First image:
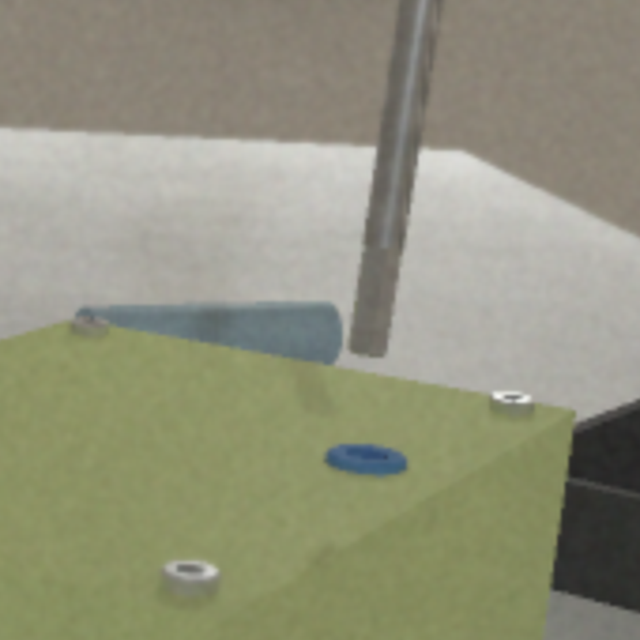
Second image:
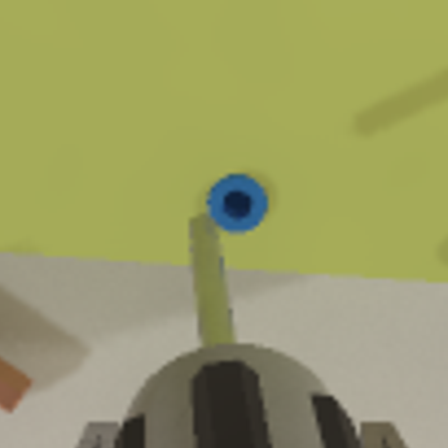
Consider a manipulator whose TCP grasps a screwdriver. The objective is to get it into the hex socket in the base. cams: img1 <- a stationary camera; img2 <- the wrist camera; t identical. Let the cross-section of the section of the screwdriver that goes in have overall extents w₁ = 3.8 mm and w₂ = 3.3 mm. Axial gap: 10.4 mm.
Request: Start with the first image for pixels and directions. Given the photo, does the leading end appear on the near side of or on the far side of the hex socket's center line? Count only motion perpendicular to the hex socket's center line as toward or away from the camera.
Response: Near side
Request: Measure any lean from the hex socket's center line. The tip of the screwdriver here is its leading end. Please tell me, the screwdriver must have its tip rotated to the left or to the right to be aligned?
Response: To the right.
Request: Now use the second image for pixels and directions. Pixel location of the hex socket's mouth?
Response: (237, 205)
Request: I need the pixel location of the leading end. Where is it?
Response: (202, 226)
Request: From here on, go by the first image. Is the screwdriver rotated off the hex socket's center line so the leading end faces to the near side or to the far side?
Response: Near side
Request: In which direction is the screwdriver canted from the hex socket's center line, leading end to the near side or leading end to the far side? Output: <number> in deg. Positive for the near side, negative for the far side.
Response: 6.1
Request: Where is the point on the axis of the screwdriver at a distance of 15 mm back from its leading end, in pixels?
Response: (391, 192)
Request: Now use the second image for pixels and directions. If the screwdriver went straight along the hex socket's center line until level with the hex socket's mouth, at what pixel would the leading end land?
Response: (208, 205)
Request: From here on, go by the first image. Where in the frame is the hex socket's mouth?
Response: (366, 453)
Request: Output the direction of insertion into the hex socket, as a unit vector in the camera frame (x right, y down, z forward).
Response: [-0.06, 0.94, 0.33]
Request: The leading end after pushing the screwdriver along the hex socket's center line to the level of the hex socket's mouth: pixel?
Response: (354, 462)
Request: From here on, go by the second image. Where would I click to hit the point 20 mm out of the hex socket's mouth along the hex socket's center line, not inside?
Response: (227, 246)
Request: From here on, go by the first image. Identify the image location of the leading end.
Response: (366, 354)
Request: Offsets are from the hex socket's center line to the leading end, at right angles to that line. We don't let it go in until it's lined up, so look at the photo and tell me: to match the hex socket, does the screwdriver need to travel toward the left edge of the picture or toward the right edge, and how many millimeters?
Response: Toward the right edge, 1.1 mm
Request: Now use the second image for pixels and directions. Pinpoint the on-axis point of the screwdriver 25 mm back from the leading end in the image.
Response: (210, 286)
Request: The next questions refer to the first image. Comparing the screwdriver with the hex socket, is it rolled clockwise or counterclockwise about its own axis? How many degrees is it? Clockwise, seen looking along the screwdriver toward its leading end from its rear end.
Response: Can't tell exactly from this view: somewhere between 17.0° clockwise and 18.0° counterclockwise. A closer look or another angle would help.
